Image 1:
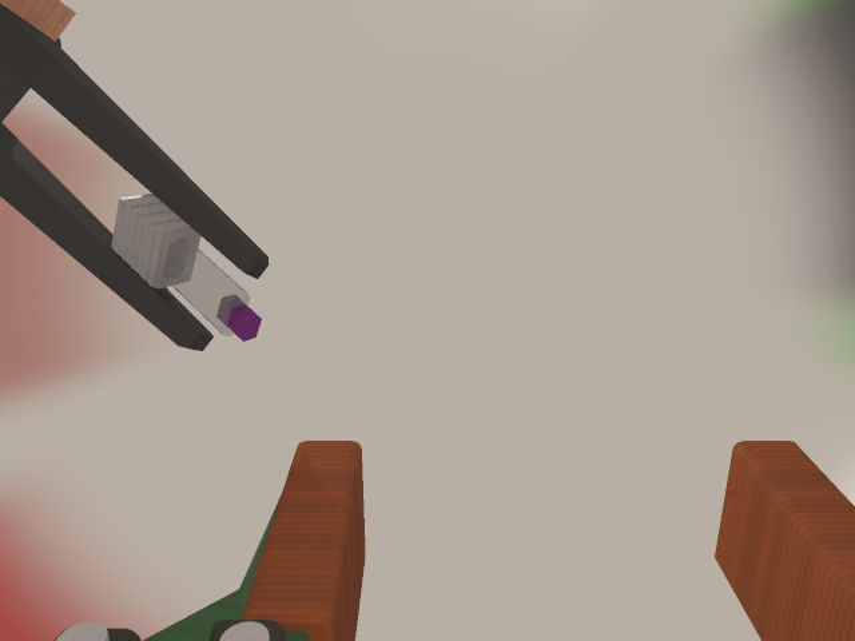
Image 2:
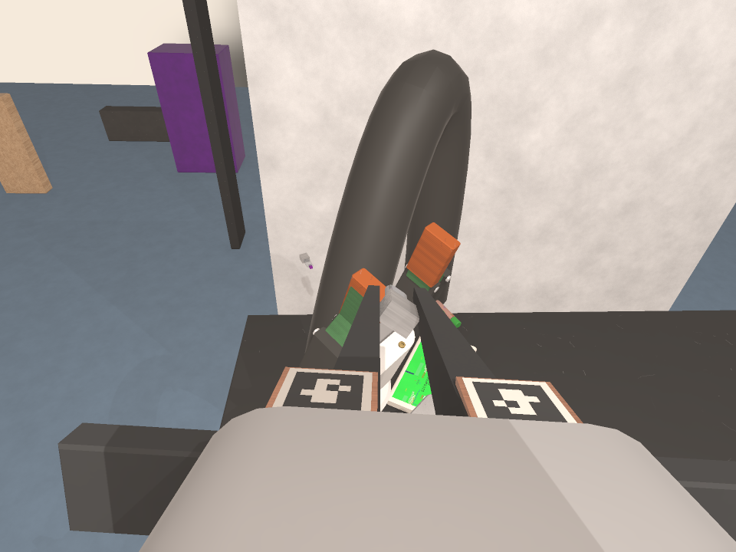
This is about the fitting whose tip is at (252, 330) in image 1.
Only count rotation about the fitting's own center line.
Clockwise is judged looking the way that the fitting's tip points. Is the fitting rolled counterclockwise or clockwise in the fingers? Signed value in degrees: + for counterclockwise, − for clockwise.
-32
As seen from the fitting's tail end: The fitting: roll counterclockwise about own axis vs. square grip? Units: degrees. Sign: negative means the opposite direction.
-32
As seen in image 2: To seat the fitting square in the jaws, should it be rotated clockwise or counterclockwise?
counterclockwise
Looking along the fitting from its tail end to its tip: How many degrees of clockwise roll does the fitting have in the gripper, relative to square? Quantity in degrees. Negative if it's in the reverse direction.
32
